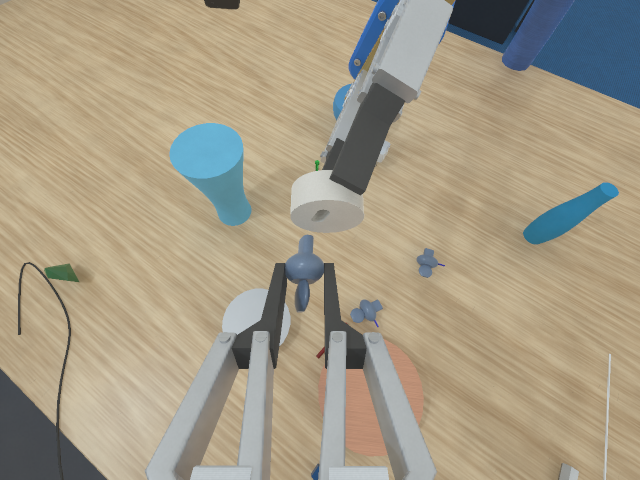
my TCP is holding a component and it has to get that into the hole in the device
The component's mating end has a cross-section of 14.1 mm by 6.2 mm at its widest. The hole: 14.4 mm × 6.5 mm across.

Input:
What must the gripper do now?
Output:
Tilt the component's back end 3.0° to the right, pivoting on its leading end. Shift the component 0.008 m to the right and 0.029 m nearer to the camera. Then guide it straight in.
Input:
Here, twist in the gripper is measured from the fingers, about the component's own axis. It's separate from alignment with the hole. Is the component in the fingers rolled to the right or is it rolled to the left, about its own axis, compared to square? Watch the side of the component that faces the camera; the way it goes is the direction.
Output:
Right
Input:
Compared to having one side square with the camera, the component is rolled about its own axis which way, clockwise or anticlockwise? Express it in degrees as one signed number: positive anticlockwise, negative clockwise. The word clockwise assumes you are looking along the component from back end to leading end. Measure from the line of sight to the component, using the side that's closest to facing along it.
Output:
-17.6
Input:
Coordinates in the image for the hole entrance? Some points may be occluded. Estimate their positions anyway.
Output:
(320, 216)
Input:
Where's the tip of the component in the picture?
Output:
(306, 238)
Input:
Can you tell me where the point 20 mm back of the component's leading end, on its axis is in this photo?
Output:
(303, 271)
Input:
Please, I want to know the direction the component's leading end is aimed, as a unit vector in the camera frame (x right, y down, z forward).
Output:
[0.05, -0.93, 0.36]
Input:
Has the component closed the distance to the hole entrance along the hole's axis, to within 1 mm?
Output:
Yes
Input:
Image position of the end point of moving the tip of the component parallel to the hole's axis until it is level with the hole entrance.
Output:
(306, 237)
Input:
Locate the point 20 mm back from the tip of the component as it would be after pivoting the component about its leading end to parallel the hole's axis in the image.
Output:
(305, 271)
